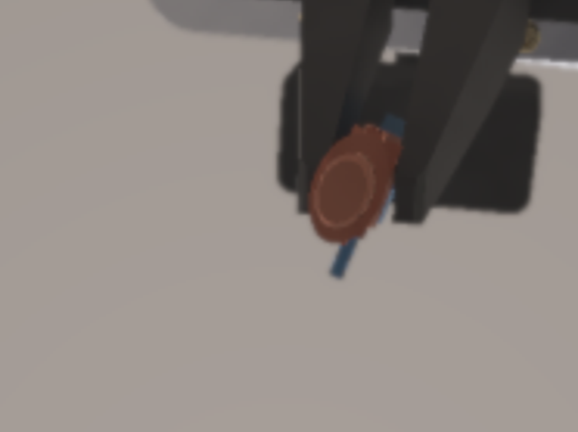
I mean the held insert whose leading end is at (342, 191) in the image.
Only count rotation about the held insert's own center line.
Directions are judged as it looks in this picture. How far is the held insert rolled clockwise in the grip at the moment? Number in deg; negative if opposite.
17.7
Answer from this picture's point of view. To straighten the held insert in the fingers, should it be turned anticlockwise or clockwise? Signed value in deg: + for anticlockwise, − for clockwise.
17.7
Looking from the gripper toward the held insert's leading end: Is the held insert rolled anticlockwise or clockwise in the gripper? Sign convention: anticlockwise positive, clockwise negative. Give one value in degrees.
17.7
